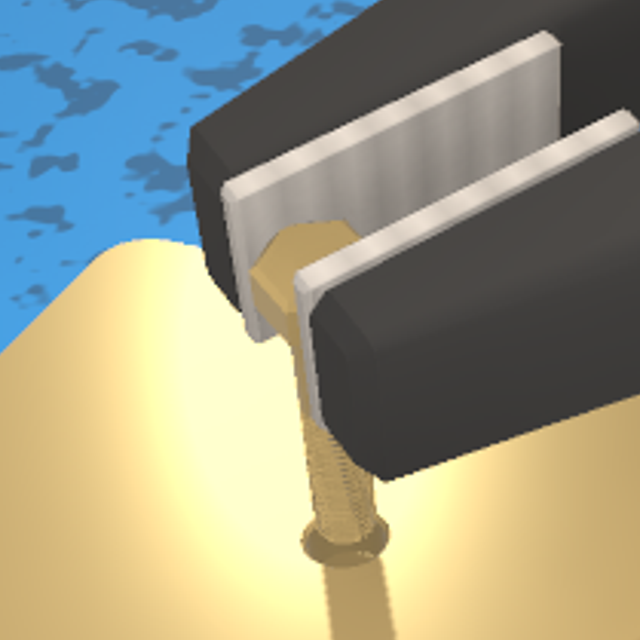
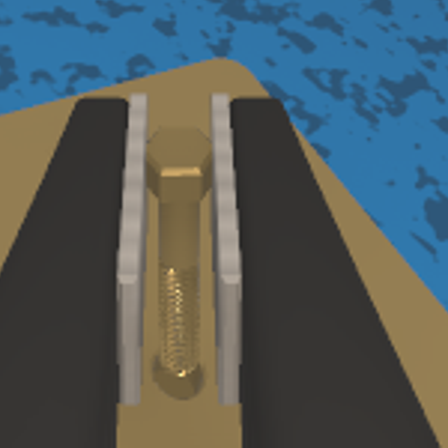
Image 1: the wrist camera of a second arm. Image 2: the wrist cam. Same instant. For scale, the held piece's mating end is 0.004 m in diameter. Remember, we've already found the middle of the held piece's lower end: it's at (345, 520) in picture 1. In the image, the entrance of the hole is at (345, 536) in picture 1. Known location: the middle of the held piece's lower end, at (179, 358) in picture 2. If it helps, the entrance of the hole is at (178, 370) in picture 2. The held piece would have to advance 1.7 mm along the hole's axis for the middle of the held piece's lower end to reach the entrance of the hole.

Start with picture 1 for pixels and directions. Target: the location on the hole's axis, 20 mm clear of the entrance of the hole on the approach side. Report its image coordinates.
(312, 281)

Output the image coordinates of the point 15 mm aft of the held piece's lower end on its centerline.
(328, 374)

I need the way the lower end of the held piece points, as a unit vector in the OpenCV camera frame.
[0.00, 0.60, 0.80]

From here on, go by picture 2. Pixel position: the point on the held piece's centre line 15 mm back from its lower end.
(179, 235)

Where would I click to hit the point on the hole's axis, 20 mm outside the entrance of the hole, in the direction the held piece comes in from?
(227, 226)

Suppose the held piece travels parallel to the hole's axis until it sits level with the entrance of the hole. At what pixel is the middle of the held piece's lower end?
(175, 369)

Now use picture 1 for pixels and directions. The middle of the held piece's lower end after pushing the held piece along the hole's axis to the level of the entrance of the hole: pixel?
(348, 539)

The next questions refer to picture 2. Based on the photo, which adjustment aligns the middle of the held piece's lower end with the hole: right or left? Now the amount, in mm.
0 mm

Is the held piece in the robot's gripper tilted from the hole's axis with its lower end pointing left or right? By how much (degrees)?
right, 14°

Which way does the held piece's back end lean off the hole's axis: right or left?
left

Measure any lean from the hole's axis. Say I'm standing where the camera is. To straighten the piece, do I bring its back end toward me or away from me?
Toward

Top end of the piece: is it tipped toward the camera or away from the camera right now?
away
